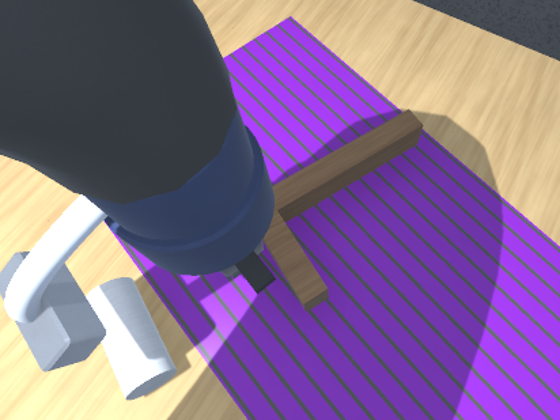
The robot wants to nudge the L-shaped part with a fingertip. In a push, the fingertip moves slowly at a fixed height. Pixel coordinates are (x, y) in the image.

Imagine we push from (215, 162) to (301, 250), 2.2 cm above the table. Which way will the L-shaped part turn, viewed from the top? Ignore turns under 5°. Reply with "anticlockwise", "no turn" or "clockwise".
anticlockwise
